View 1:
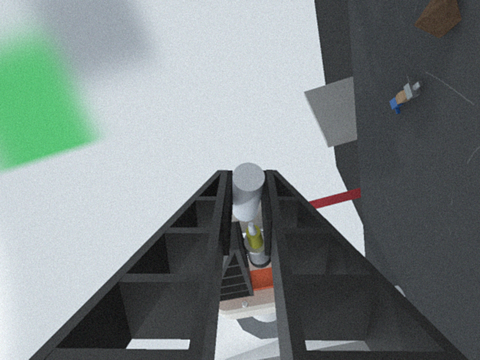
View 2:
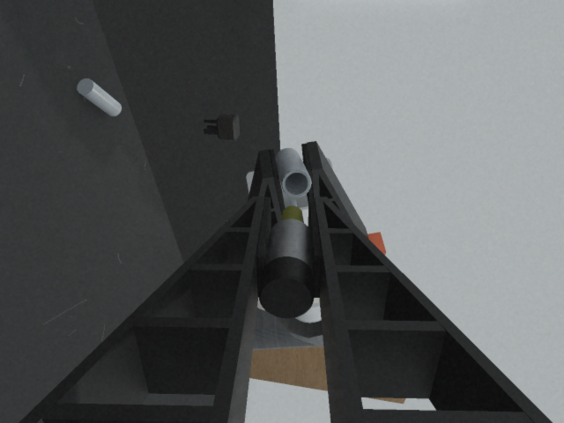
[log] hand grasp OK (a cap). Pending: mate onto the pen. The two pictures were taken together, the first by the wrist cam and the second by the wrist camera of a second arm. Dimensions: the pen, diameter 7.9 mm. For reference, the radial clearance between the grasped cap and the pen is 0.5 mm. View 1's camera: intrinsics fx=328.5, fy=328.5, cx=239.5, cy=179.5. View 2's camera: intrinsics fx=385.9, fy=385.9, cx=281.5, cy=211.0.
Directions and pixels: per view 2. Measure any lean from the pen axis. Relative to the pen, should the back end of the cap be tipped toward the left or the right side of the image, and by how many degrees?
Toward the right side, 8 degrees
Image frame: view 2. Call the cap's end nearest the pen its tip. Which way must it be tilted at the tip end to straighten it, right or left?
left
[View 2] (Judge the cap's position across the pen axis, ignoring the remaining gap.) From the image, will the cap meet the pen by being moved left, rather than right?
Yes
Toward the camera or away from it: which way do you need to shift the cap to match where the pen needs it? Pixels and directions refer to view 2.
Away
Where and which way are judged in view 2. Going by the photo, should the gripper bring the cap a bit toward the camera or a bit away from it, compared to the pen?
A bit away from the camera, 6.2 mm.
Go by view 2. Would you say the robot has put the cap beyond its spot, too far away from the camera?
No
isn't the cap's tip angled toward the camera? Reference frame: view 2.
yes
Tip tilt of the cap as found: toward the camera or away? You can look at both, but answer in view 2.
As found, the tip is tilted 4° toward the camera.
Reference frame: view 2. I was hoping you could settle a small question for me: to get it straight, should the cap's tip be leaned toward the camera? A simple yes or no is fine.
No
